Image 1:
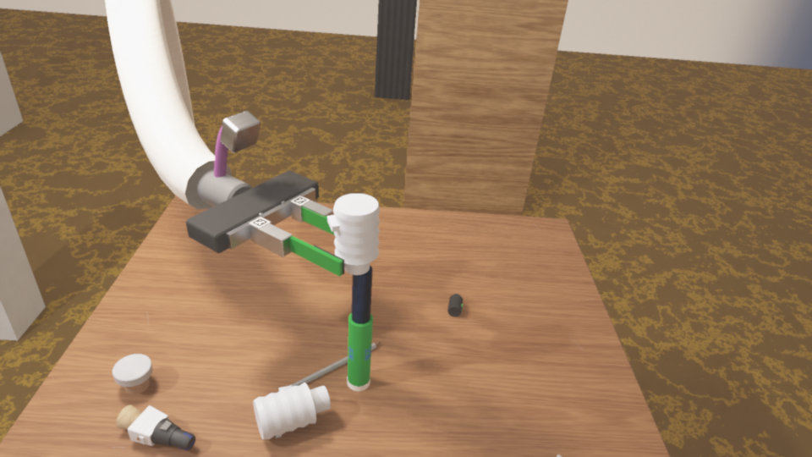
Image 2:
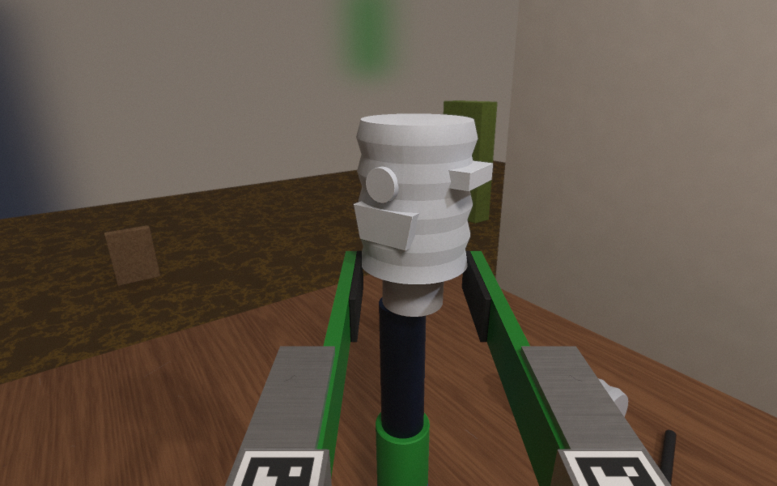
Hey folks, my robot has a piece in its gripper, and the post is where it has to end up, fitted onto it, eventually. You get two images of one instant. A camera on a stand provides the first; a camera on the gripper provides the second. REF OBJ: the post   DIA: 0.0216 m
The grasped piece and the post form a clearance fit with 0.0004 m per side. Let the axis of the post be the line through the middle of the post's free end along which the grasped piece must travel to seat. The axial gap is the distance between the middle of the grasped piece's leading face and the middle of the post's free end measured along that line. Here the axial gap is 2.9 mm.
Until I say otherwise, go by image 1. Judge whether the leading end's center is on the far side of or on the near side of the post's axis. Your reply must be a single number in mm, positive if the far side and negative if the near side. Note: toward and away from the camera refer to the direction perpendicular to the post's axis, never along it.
-0.7
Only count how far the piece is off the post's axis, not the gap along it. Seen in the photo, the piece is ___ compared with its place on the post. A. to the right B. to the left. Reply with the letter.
B
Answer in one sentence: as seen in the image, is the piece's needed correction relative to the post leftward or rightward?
Its needed correction is rightward.
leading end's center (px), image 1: (357, 267)
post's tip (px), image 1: (362, 269)
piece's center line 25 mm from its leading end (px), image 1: (356, 248)
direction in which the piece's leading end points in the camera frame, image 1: [-0.04, 0.84, 0.55]
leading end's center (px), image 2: (412, 301)
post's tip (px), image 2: (402, 302)
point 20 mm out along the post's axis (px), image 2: (402, 261)
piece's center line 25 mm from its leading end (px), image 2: (413, 249)
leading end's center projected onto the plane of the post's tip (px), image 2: (412, 306)
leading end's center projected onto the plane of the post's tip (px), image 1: (356, 269)
